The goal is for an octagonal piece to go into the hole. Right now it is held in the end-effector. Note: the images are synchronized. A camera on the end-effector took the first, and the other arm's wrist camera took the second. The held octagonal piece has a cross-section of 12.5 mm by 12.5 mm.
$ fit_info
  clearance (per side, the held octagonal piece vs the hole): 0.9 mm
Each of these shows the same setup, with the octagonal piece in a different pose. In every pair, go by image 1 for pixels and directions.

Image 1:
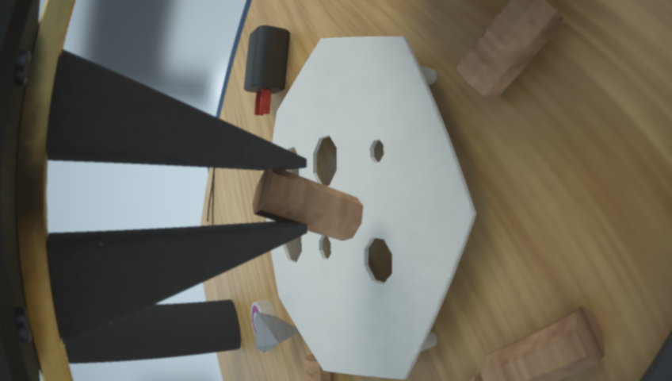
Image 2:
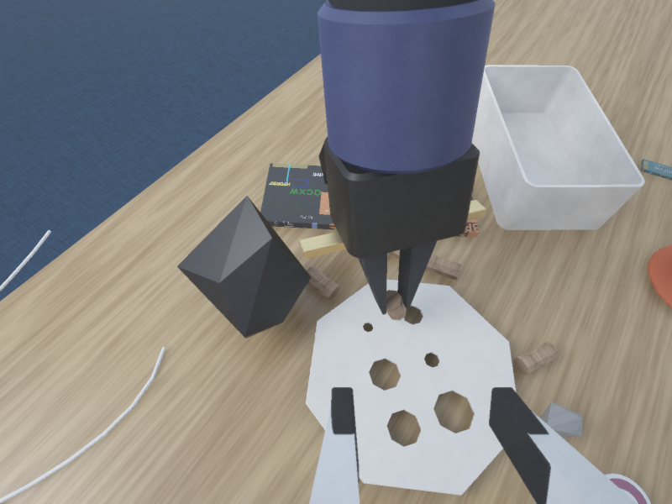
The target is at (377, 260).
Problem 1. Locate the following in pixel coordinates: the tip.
(349, 219)
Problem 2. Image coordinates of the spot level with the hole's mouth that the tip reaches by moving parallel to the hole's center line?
(380, 217)
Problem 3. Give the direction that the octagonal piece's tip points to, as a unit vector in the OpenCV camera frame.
[0.83, 0.31, 0.45]

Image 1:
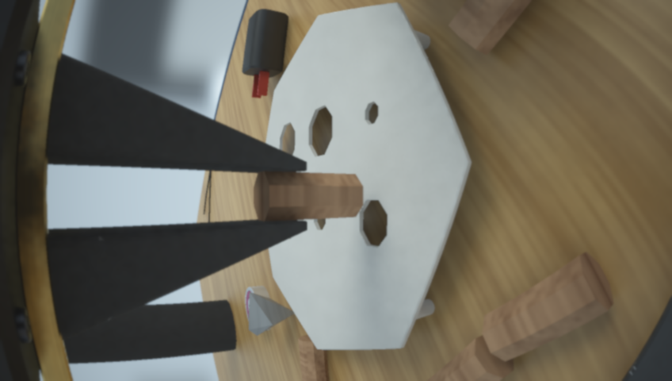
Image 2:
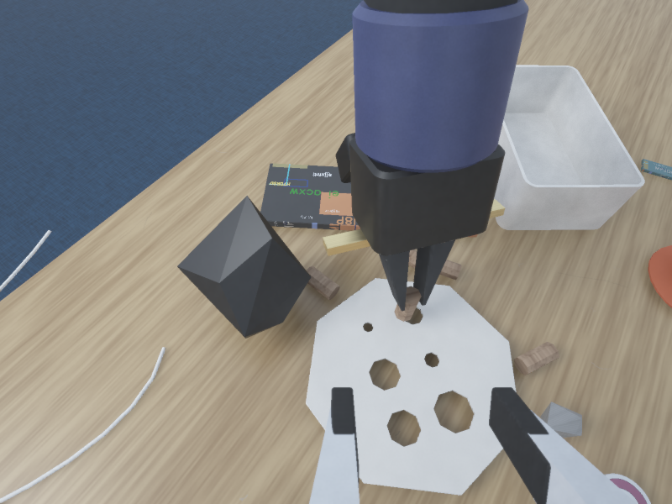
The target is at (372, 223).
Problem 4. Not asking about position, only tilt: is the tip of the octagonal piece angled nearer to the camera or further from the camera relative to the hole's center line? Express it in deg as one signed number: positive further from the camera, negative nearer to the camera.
+1
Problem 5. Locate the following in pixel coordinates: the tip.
(350, 195)
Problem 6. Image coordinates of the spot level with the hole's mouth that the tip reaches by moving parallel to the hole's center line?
(372, 195)
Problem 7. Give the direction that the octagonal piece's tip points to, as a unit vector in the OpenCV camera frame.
[0.85, 0.00, 0.52]

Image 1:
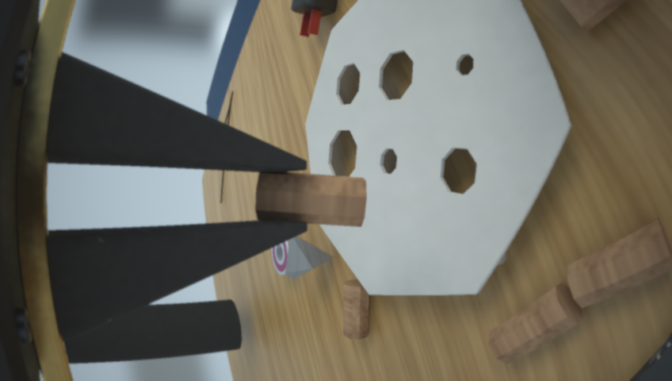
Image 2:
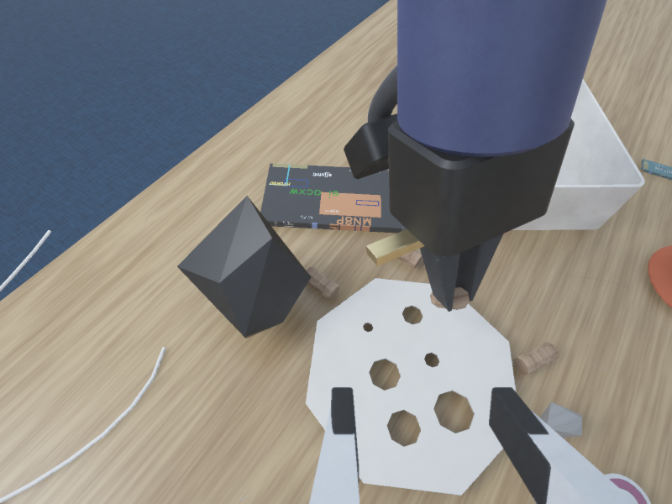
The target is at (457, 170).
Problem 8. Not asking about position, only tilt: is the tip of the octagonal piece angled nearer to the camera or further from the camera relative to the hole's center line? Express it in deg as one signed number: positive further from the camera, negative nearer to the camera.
-28
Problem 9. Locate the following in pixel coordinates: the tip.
(362, 202)
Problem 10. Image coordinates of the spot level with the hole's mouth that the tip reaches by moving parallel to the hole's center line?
(442, 200)
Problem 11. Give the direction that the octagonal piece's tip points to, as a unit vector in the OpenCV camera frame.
[1.00, 0.07, 0.07]

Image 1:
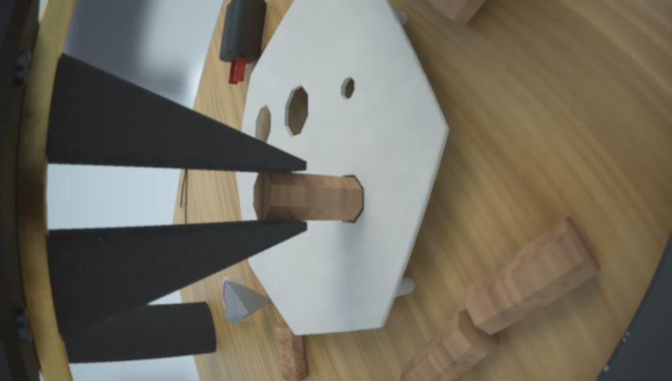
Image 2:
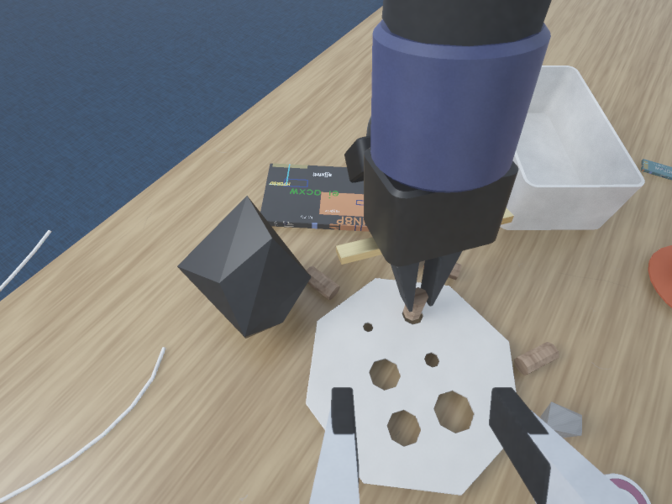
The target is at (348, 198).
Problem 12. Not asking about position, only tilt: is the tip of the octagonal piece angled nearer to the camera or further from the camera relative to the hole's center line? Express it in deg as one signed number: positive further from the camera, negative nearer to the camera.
-1
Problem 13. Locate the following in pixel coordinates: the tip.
(349, 198)
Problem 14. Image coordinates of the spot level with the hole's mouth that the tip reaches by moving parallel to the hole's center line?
(351, 198)
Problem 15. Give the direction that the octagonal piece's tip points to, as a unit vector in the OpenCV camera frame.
[0.83, 0.05, 0.56]

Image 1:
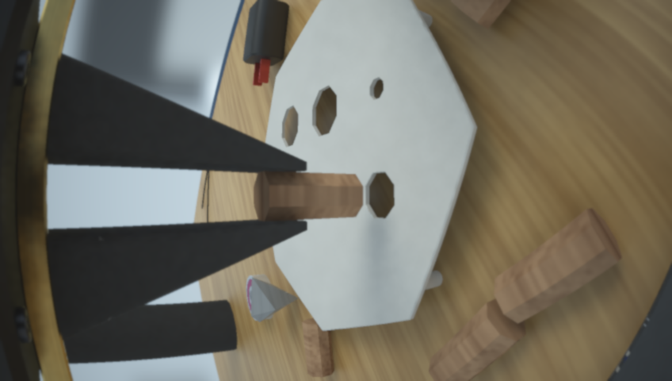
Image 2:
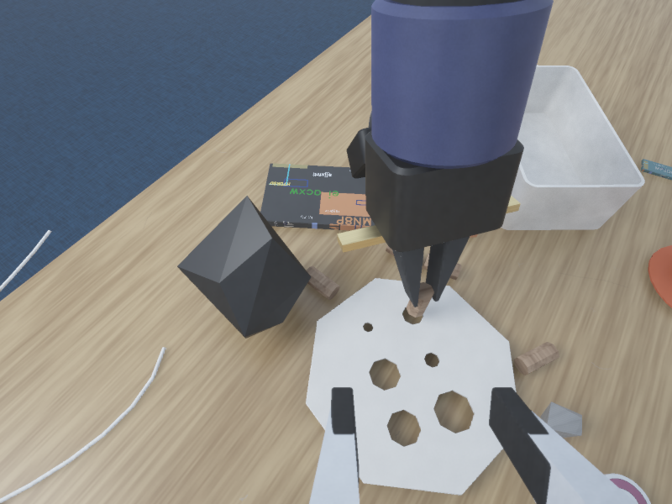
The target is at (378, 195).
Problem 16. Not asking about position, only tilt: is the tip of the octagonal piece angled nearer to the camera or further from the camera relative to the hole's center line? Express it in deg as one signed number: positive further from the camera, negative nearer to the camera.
0
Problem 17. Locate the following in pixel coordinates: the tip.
(350, 195)
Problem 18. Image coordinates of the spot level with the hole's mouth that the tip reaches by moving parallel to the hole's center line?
(378, 195)
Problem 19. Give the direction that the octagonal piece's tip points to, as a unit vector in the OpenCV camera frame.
[0.85, 0.00, 0.52]
